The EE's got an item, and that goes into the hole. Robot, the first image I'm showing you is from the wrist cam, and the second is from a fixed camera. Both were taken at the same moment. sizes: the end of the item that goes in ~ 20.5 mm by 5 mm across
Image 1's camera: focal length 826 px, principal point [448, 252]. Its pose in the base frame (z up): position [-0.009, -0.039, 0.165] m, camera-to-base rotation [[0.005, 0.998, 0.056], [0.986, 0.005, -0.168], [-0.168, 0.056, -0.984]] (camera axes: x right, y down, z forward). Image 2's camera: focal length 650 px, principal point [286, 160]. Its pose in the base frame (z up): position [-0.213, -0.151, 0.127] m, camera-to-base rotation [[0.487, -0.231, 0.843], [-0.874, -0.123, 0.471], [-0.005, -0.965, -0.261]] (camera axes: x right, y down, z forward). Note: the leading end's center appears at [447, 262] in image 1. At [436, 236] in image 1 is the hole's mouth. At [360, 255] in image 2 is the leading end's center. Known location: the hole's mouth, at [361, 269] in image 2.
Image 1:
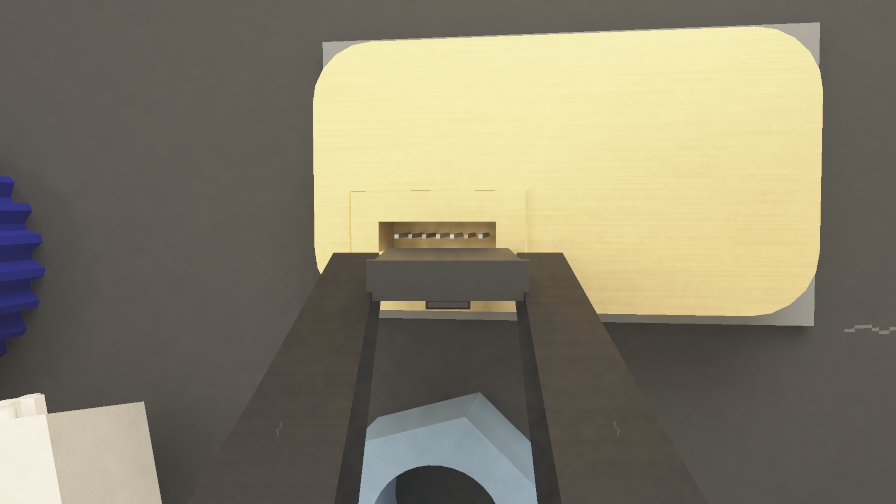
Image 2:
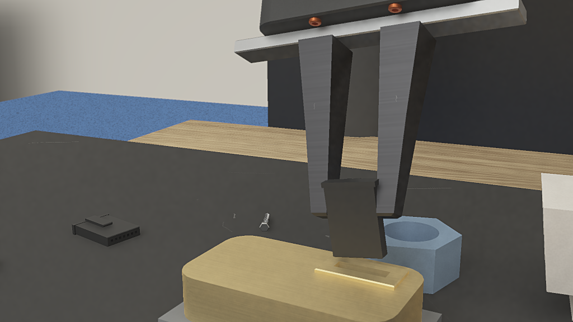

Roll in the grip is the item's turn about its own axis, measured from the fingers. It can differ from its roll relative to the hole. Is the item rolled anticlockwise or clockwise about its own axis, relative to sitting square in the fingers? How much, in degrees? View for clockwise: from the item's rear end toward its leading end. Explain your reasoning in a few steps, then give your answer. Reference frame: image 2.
Across its leading end, its midline runs from [336, 255] to [385, 256]
Square in the fingers, that would run from [336, 255] to [385, 256]
So it's rolled about 0°
Answer: 0 degrees

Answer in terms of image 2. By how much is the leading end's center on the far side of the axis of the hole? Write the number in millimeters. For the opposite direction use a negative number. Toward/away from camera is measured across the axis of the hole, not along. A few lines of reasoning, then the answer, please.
Leading end at [360, 255], hole at [361, 269]
Gap along the axis ≈ 3.2 mm
Pushed straight in, it lands at [359, 263]
Its miss has a component of 5.4 px further from the camera
Scale that way ≈ 1.09 px/mm
Offset = 5.4 / 1.09 = 5.0 mm
Answer: 5.0

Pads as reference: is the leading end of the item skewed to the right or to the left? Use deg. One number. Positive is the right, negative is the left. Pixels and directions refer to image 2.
0

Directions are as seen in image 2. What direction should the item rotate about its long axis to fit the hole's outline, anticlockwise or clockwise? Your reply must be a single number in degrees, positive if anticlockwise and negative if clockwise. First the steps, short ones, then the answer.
Across its leading end, its midline runs from [336, 255] to [385, 256]
Matched to the hole, that would run from [335, 255] to [385, 256]
So it's rolled about 0°
Answer: 0

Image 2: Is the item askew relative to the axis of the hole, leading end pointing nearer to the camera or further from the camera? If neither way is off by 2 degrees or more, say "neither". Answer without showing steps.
nearer

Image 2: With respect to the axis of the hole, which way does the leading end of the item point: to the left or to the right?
right

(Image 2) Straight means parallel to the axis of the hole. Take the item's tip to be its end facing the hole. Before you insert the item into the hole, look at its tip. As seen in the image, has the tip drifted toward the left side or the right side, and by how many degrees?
The right side, 9 degrees

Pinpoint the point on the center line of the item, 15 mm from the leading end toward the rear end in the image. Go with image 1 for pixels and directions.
[447, 270]

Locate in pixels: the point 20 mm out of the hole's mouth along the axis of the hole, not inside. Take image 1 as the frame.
[412, 241]

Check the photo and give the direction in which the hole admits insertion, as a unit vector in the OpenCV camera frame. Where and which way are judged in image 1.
[0.17, -0.06, 0.98]

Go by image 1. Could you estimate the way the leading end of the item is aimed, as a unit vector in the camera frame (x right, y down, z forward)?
[0.00, -0.07, 1.00]

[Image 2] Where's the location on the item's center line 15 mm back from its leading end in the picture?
[355, 218]

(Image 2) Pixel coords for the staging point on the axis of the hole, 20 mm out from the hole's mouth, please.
[363, 218]

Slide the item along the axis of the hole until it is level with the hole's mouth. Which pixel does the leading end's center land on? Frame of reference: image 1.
[451, 261]
